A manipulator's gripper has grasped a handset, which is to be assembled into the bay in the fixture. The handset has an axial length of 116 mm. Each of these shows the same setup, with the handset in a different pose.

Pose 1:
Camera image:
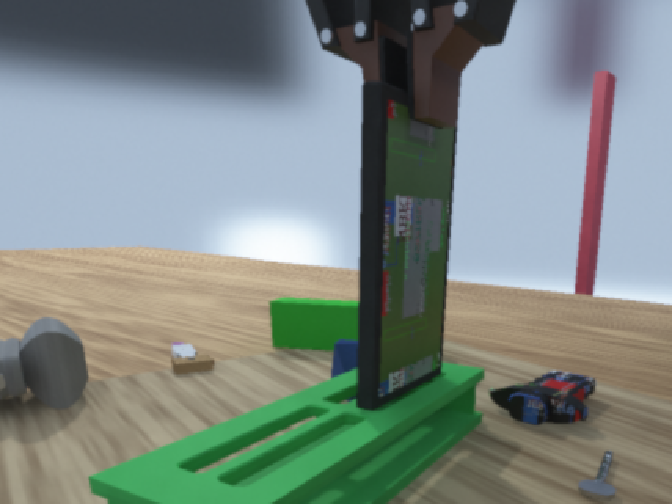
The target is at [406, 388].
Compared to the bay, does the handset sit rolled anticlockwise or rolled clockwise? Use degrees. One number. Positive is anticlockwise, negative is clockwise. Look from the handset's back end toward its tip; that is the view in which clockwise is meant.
0

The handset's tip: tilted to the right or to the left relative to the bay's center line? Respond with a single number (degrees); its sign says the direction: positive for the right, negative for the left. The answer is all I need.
-2

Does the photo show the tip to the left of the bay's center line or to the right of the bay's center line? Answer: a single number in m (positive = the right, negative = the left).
-0.0014

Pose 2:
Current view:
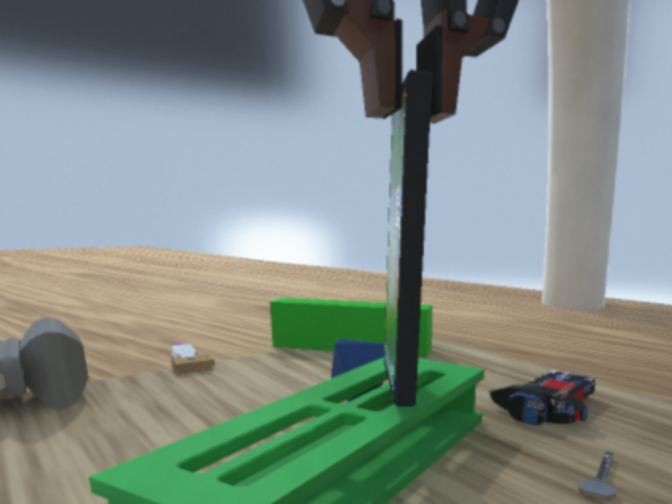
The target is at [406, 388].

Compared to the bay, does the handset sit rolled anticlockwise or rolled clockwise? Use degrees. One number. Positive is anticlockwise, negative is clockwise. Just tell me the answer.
37

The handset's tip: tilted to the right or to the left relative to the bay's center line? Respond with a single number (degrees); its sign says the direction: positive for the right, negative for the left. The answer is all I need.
-2

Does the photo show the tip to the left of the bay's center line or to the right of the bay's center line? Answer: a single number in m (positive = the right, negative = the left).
-0.0037

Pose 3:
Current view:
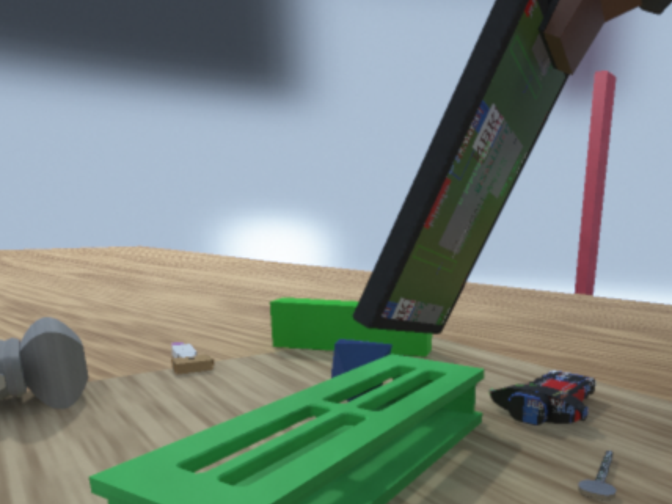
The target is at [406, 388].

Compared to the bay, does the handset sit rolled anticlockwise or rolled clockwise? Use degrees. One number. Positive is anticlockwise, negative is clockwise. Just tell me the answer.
0

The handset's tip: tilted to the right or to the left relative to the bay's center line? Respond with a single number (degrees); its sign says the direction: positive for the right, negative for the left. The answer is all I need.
-25

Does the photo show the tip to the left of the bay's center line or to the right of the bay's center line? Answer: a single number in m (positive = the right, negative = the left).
-0.0022

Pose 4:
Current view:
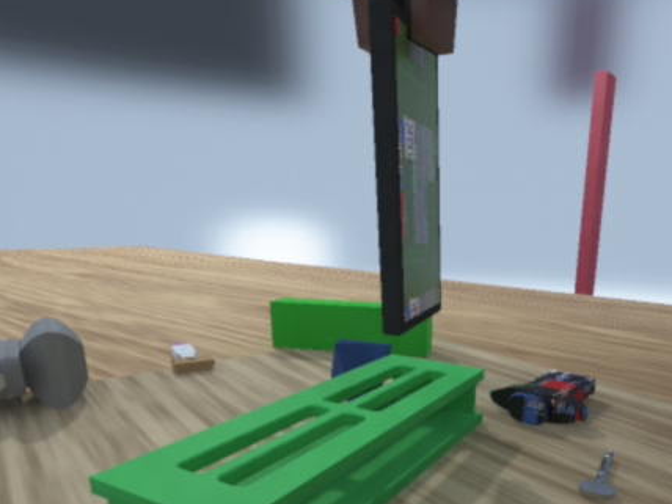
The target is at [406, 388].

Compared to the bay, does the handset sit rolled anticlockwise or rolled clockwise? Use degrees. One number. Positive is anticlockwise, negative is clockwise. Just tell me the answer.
12

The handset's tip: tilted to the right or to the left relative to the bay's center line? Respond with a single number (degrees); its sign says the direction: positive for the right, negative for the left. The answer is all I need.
2

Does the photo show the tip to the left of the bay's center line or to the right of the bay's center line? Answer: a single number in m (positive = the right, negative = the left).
0.0037

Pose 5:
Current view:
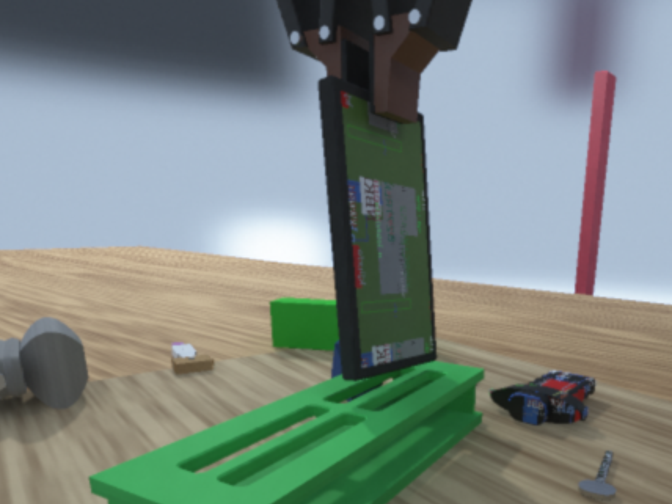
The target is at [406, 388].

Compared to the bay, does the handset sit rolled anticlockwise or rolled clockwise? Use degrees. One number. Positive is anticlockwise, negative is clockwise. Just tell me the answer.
-6

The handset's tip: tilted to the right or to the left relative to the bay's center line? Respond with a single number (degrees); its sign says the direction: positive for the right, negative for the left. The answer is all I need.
4

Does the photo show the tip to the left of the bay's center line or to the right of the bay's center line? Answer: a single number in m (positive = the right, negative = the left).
-0.0055

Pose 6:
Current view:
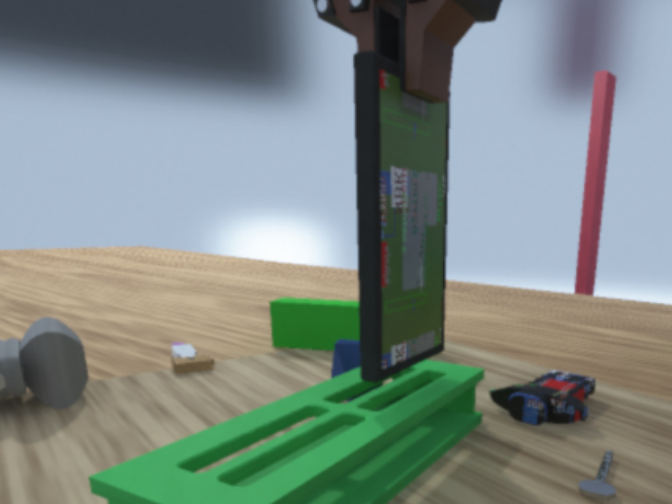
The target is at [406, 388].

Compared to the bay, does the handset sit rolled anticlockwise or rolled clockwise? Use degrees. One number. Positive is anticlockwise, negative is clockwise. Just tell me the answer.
0

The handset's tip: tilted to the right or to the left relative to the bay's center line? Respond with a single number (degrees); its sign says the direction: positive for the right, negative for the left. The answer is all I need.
0

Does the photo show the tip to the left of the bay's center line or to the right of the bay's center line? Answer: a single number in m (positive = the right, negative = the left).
0.0000

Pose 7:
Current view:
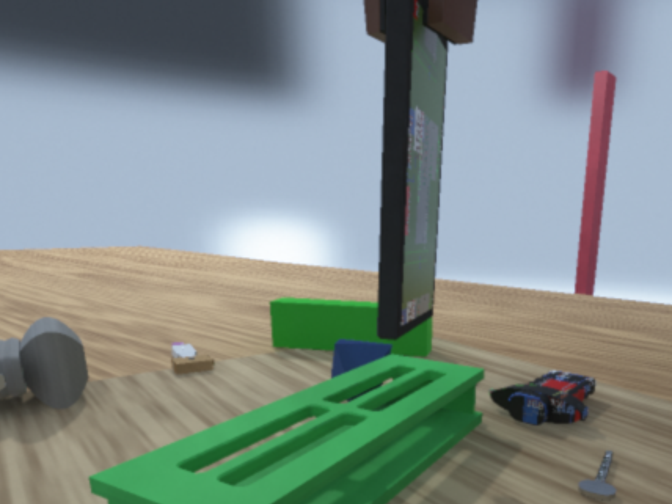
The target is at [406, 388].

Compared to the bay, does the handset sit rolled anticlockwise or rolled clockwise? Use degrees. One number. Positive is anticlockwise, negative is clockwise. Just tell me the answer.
15

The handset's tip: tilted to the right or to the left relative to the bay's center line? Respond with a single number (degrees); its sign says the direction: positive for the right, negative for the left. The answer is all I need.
-2

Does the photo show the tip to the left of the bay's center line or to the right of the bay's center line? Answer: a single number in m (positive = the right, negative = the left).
0.0007

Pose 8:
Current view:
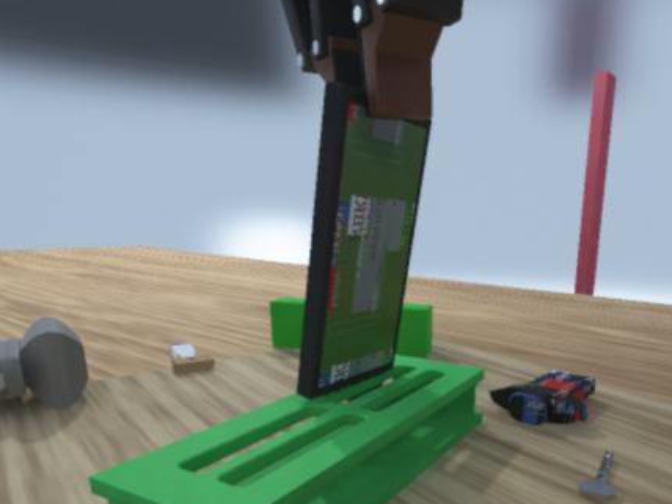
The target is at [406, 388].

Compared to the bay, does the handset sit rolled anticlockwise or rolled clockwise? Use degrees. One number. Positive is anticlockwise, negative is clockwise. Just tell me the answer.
-2

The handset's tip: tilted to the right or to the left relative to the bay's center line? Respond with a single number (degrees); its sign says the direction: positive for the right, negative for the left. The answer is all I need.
-8

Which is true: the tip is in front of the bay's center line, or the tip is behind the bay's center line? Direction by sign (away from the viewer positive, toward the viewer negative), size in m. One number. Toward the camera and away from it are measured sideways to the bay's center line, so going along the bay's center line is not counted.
0.0065

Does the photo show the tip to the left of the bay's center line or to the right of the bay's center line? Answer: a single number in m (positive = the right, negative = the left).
-0.0255
